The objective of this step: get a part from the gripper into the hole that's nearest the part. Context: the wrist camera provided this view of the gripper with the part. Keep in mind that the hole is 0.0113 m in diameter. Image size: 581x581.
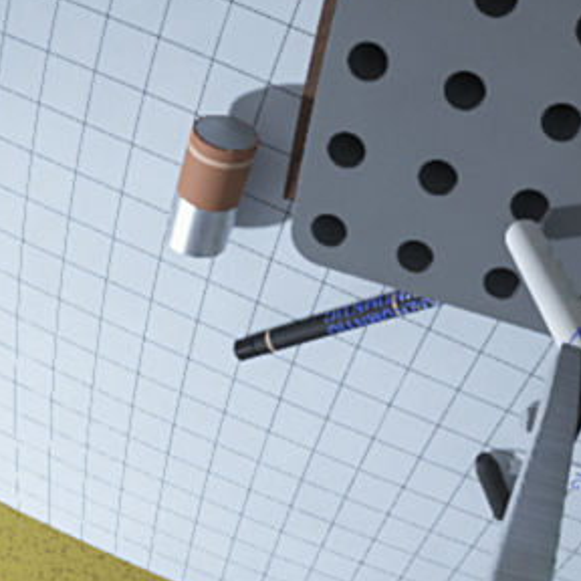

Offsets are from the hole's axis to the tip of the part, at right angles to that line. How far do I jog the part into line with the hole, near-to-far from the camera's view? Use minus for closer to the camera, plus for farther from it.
-7.1 mm
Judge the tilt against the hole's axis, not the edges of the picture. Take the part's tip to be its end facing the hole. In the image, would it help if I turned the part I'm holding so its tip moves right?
Yes
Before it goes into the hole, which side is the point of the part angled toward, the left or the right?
It's angled toward the left.
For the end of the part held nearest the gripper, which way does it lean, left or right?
right
